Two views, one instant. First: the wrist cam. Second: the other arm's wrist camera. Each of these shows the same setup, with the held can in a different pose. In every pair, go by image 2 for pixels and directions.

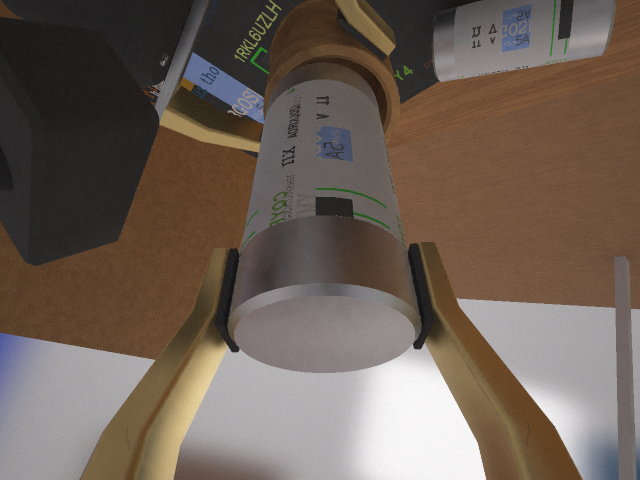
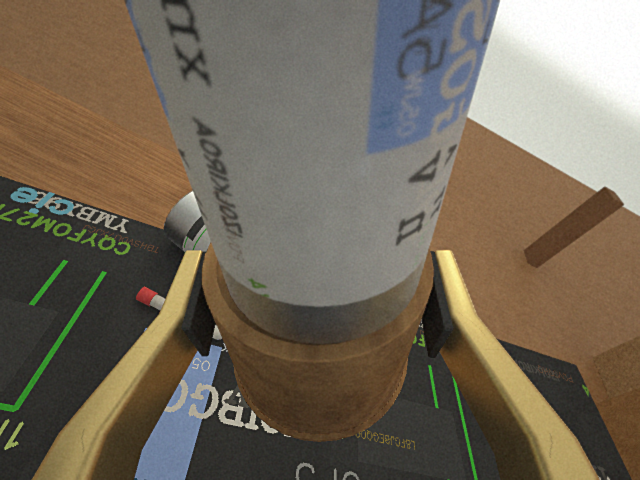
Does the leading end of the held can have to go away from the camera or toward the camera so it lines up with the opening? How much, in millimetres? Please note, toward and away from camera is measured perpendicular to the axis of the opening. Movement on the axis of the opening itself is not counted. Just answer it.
away, 4 mm
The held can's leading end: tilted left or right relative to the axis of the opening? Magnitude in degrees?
right, 1 degree
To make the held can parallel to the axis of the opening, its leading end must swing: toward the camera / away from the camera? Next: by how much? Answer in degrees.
0 degrees
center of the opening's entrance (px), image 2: (317, 253)
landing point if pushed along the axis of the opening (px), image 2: (322, 264)

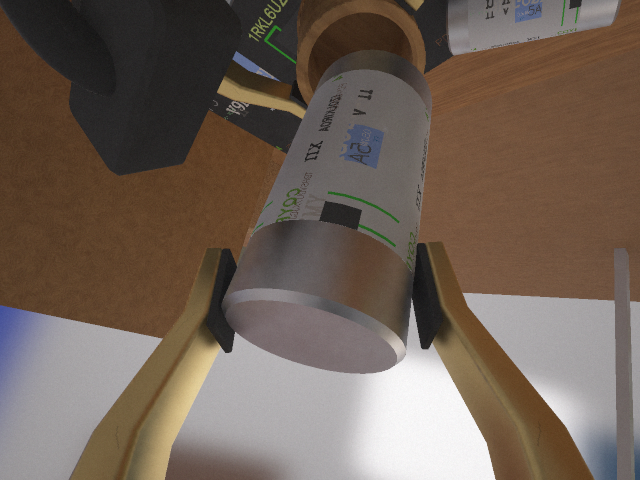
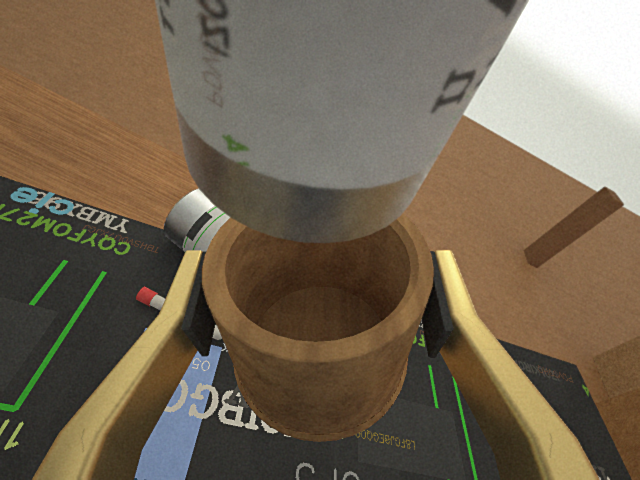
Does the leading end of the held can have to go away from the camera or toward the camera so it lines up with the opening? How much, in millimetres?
toward, 3 mm
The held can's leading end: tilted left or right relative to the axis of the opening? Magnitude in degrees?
left, 10 degrees
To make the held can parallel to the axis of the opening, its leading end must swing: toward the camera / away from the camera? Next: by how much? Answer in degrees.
toward, 10 degrees
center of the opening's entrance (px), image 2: (317, 253)
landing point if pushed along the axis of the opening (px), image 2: (310, 247)

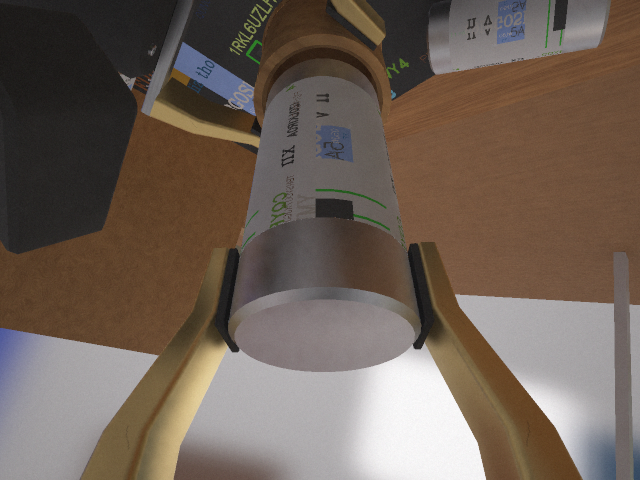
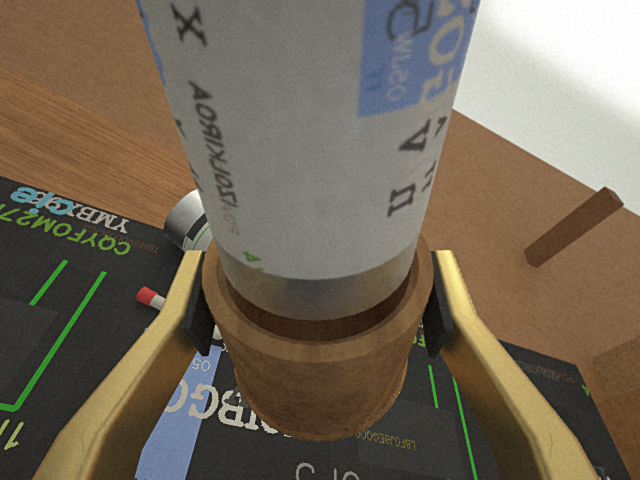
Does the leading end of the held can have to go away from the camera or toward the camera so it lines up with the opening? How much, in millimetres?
0 mm
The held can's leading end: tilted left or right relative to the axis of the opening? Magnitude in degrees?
0 degrees
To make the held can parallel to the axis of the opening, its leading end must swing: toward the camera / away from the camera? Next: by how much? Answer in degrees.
0 degrees
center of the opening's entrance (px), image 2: (317, 253)
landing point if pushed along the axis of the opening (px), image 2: (317, 253)

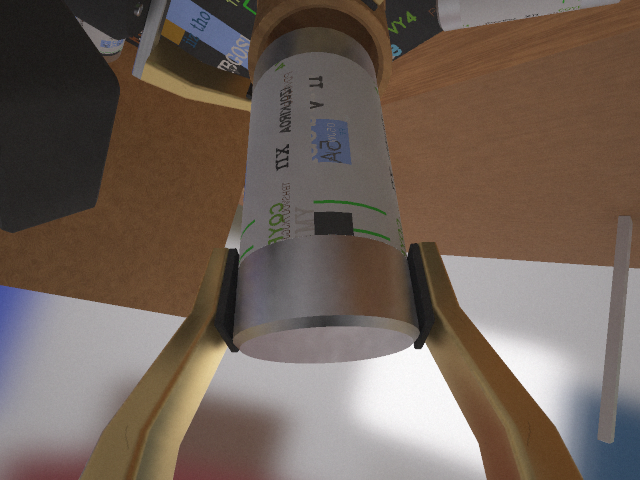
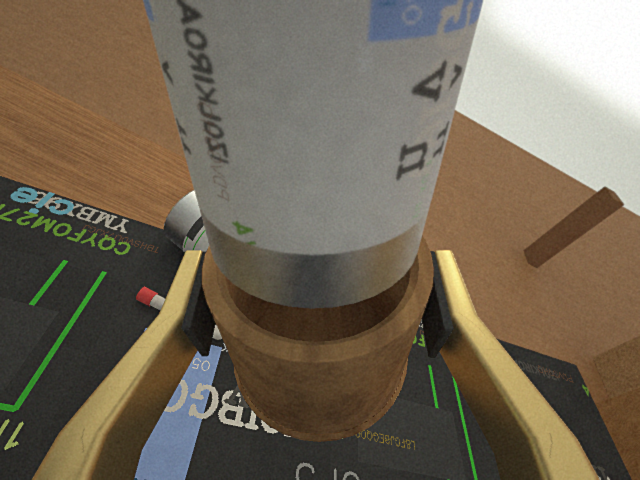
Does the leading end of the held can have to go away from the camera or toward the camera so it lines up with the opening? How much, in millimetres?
away, 3 mm
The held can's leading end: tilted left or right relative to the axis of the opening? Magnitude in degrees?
left, 1 degree
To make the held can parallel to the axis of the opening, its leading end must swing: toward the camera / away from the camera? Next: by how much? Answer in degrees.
away, 4 degrees
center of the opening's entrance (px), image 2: (317, 253)
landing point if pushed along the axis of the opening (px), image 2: (315, 261)

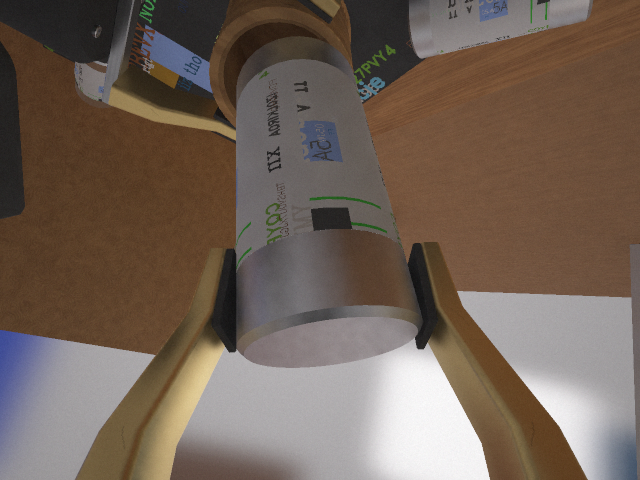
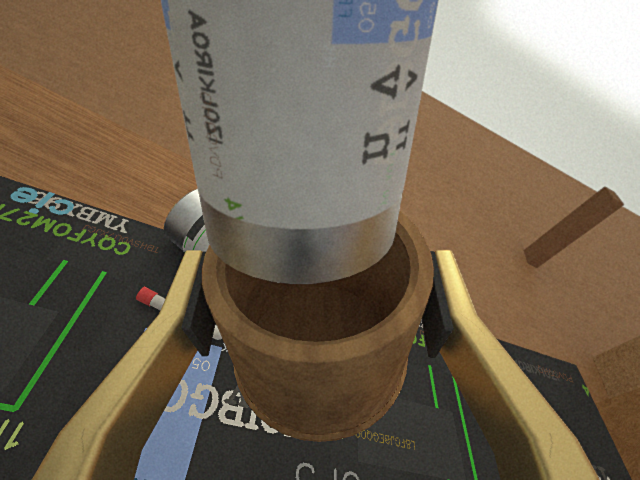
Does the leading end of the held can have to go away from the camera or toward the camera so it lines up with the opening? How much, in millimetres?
toward, 6 mm
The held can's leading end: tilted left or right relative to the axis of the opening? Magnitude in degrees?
left, 3 degrees
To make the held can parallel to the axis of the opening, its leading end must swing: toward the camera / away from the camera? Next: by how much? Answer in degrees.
away, 10 degrees
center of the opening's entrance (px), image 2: (317, 253)
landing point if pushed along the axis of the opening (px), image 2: (303, 240)

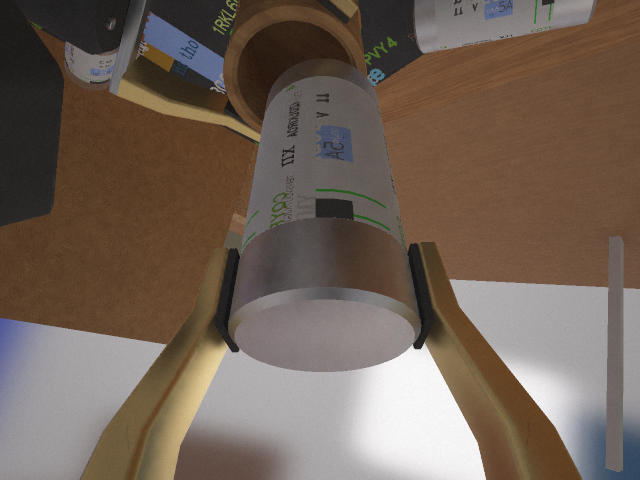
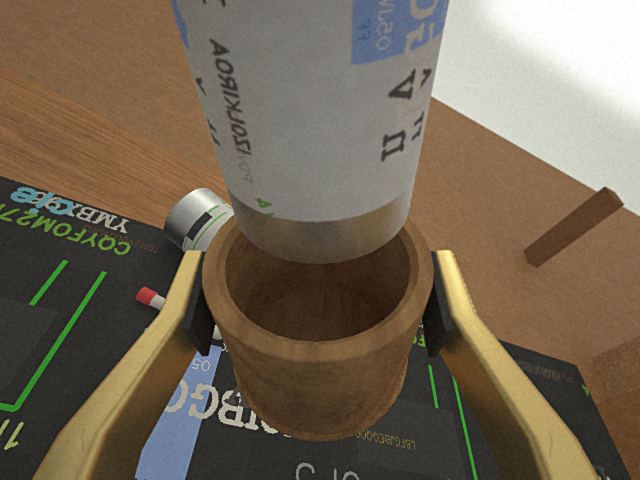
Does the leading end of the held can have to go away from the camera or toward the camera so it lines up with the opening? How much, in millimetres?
toward, 16 mm
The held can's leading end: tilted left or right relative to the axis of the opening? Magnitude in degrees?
right, 2 degrees
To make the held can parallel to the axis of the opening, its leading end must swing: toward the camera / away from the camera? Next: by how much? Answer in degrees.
toward, 2 degrees
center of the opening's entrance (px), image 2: (317, 253)
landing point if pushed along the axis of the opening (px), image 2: (321, 217)
